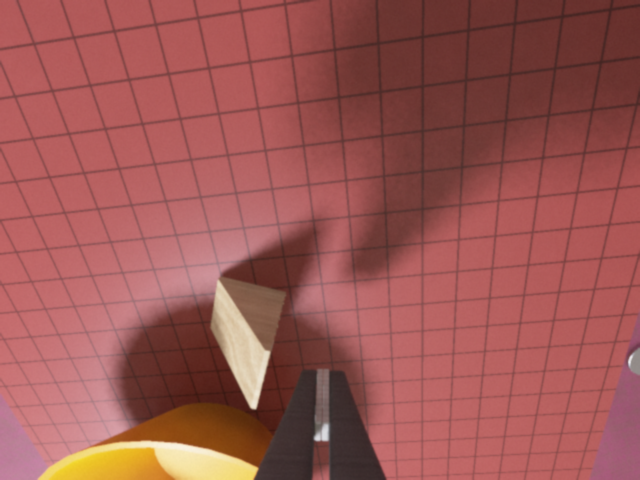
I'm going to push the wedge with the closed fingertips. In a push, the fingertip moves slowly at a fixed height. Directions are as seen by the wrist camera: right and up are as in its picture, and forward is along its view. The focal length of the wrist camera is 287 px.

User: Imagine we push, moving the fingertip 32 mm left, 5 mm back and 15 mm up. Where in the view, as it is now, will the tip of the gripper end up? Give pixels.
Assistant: (248, 345)

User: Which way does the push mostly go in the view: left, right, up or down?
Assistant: left

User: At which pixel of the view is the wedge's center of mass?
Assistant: (250, 329)

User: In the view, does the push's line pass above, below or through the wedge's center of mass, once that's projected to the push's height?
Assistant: Above it

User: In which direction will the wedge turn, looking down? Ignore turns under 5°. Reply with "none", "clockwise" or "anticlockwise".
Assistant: anticlockwise

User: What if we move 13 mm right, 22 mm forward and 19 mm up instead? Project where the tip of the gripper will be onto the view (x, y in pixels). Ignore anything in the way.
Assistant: (347, 320)

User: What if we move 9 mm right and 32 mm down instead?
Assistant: (343, 448)

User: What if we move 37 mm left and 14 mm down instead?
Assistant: (238, 408)
